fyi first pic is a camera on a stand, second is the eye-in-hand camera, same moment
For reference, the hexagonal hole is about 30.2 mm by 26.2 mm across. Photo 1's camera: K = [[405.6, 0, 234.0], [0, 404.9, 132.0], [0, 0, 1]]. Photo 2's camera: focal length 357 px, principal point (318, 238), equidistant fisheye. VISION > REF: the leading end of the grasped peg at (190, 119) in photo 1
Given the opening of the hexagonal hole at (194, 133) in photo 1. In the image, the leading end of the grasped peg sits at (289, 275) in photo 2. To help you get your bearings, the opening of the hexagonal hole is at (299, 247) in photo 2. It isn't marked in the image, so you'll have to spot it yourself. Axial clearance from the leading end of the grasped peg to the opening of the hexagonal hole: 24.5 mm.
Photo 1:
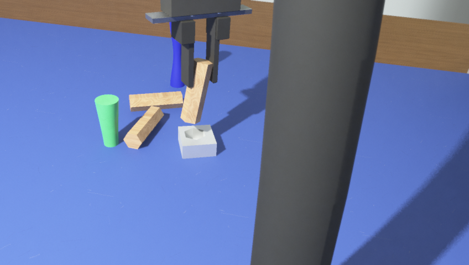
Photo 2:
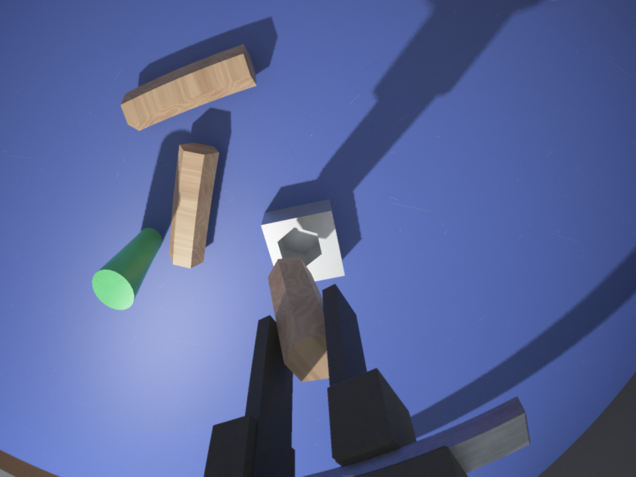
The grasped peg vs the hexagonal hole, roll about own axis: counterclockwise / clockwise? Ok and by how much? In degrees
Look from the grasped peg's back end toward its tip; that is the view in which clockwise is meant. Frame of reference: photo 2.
18.0° counterclockwise

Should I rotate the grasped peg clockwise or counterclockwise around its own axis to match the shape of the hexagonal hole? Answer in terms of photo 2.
Clockwise

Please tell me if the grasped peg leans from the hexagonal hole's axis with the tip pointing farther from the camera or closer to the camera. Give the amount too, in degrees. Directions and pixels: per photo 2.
8.1° farther

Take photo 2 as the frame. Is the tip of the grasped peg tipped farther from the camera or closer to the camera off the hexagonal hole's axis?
Farther

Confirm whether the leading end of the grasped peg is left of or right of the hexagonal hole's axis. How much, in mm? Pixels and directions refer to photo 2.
5.6 mm left

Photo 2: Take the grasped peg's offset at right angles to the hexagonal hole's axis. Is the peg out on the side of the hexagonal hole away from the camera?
Yes

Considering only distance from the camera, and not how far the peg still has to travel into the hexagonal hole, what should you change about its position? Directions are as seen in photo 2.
Move it closer to the camera
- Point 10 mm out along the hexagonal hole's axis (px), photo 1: (194, 127)
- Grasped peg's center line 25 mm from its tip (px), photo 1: (194, 102)
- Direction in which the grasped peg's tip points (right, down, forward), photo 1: [-0.24, 0.89, 0.40]
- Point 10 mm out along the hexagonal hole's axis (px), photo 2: (299, 255)
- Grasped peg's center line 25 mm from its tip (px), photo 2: (295, 295)
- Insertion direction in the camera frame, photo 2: [-0.04, -0.46, 0.89]
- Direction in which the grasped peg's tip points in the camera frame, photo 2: [-0.20, -0.33, 0.92]
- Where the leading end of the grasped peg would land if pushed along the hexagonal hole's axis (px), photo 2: (290, 254)
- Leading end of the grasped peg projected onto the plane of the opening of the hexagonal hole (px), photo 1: (190, 135)

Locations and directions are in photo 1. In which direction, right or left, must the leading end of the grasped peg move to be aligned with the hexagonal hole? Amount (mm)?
6.1 mm right

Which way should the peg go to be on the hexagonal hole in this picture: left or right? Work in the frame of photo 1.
right
